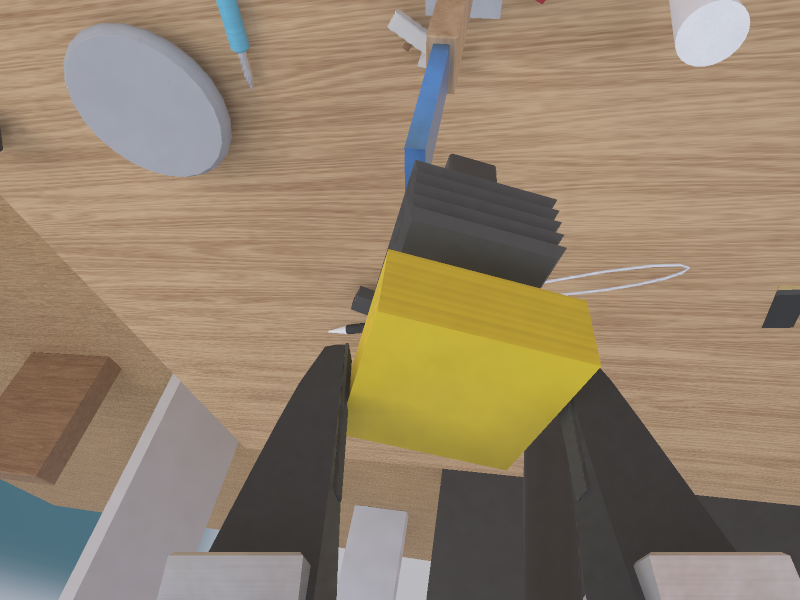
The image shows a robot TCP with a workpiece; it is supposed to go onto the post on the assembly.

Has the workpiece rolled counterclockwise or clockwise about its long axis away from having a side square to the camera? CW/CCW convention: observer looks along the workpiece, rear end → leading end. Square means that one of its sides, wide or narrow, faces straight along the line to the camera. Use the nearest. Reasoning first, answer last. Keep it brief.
Across its leading end, its midline runs from (436, 188) to (481, 201)
Square to the camera, that would run from (435, 194) to (482, 195)
So it's rolled about 17° clockwise
So: Clockwise
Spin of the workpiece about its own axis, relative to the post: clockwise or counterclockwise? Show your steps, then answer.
Across its leading end, its midline runs from (436, 188) to (481, 201)
Matched to the post, that would run from (435, 193) to (482, 196)
So it's rolled about 15° clockwise
So: Clockwise
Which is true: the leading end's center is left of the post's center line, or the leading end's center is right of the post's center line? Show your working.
Leading end at (459, 194), post at (414, 172)
Gap along the axis ≈ 6.4 mm
Pushed straight on, it lands at (461, 179)
Its miss has a component of 47.2 px right
Scale that way ≈ 3.63 px/mm
Offset = 47.2 / 3.63 = 13.0 mm
So: Right
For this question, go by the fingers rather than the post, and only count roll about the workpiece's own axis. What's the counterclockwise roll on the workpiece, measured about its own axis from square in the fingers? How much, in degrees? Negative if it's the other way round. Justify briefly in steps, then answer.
Across its leading end, its midline runs from (436, 188) to (481, 201)
Square in the fingers, that would run from (435, 194) to (482, 195)
So it's rolled about 16° clockwise
So: -16
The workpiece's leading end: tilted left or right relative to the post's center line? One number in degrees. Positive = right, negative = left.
-3
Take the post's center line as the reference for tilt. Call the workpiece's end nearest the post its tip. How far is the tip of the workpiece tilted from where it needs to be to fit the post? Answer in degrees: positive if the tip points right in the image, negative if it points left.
-3°
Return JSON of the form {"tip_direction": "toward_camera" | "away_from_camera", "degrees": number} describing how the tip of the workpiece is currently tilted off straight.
{"tip_direction": "away_from_camera", "degrees": 7}
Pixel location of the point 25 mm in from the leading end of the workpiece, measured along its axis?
(457, 255)
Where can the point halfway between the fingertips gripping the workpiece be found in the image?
(450, 350)
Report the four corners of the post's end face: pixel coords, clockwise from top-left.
(404, 147), (425, 149), (424, 195), (405, 193)
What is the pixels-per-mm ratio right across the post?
3.6
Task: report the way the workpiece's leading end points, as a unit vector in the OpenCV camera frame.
[0.10, -0.71, 0.70]
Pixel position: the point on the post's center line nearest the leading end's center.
(411, 187)
